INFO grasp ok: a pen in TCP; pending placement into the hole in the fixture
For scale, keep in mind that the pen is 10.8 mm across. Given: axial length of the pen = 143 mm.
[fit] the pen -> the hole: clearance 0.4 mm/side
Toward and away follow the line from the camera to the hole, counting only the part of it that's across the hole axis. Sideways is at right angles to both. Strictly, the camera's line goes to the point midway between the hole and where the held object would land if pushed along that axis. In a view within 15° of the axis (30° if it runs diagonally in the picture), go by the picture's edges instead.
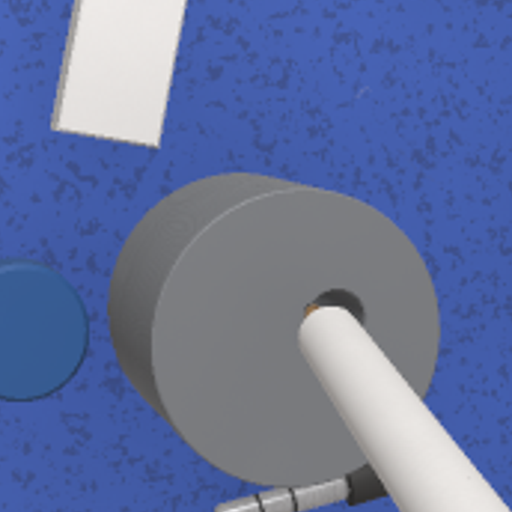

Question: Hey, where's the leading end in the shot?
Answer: (308, 307)

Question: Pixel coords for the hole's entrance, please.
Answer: (336, 321)

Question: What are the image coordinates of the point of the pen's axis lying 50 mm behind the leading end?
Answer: (367, 391)

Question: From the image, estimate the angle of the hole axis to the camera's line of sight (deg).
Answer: 22°

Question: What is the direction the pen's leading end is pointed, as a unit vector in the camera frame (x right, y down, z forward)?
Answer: [-0.26, -0.24, 0.94]

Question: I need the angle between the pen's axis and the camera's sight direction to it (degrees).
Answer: 18°

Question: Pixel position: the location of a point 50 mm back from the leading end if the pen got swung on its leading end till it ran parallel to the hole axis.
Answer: (414, 358)

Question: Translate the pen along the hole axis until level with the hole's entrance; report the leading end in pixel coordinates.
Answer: (308, 306)

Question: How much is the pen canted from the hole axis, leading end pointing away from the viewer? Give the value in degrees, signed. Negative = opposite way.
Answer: 5

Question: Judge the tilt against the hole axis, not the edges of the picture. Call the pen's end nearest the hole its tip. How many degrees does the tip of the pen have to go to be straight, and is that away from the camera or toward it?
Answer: 5°, toward the camera

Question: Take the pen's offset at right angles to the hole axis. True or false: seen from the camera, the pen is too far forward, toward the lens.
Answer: True

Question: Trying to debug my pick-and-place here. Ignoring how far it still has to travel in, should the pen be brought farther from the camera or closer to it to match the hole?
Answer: Farther

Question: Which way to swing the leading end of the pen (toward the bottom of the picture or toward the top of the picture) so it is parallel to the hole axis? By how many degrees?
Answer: down, 9°
